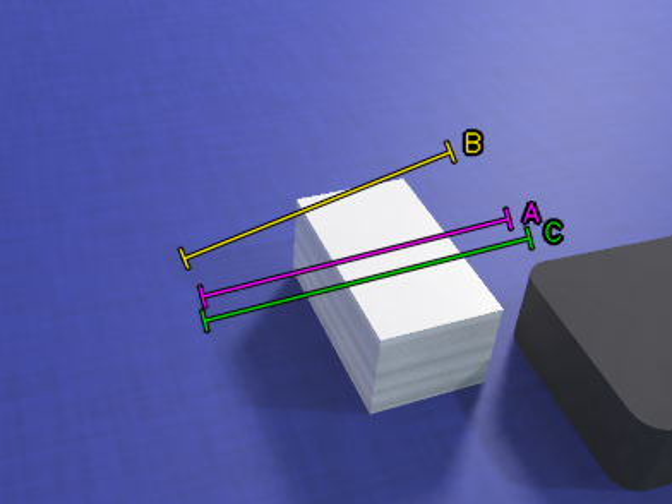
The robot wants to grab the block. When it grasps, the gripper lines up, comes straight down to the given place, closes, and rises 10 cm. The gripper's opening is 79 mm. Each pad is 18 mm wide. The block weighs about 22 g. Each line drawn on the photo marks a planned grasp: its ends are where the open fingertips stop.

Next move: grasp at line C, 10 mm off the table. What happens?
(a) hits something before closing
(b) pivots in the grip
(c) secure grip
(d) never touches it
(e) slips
c
